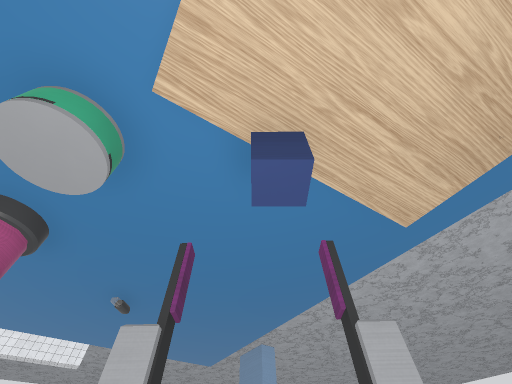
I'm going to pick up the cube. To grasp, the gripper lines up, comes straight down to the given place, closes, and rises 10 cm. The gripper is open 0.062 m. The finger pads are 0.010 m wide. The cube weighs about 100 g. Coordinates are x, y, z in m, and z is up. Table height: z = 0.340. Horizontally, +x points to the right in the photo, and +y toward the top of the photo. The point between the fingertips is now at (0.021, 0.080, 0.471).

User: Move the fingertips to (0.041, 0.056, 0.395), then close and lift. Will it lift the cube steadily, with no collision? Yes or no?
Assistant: No
